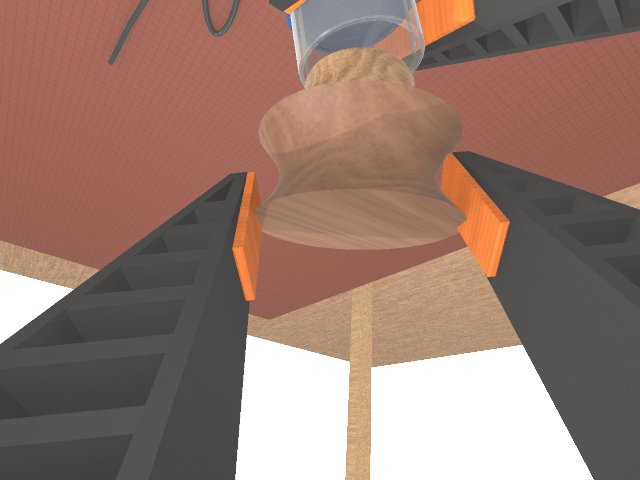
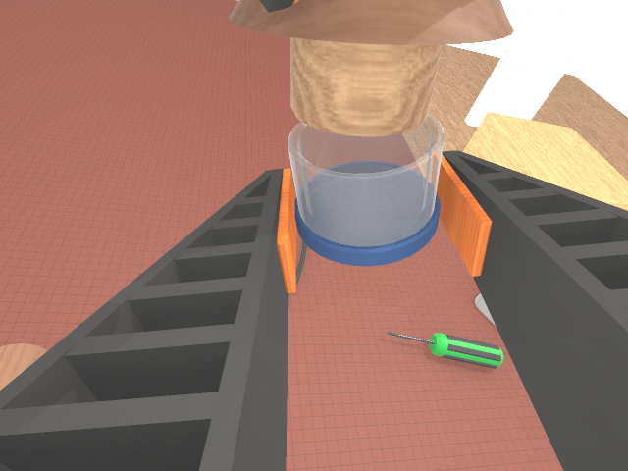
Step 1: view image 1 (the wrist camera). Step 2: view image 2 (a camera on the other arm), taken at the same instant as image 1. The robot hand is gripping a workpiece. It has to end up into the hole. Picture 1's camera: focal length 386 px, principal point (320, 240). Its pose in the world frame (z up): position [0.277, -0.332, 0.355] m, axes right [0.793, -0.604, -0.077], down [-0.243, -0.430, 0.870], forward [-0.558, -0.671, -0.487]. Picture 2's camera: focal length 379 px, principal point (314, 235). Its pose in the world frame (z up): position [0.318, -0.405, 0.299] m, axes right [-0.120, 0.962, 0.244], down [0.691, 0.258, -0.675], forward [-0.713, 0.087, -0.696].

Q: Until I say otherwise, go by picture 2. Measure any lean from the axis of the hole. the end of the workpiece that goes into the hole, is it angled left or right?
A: left

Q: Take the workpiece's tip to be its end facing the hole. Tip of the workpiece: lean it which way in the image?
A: Right

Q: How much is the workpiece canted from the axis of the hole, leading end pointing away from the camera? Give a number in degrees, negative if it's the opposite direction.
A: -8

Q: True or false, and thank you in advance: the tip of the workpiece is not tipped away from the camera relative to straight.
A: True

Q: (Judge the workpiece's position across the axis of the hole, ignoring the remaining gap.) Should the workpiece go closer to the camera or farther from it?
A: Closer
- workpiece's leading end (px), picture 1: (359, 84)
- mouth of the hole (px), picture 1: (361, 66)
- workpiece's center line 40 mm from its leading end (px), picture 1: (356, 215)
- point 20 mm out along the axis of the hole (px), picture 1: (373, 128)
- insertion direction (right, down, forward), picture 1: [-0.14, -0.96, 0.22]
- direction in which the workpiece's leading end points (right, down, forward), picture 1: [0.04, -0.97, 0.24]
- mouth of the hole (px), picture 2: (363, 132)
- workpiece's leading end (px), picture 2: (358, 112)
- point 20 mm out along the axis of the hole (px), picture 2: (361, 41)
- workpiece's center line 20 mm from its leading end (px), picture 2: (367, 13)
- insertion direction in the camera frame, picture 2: [0.11, 0.72, 0.68]
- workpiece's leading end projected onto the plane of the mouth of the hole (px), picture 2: (358, 127)
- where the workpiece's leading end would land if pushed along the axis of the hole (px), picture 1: (356, 72)

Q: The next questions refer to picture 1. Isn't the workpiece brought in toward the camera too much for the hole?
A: No

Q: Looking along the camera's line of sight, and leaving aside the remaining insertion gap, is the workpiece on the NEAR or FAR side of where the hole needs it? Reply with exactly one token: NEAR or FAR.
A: FAR
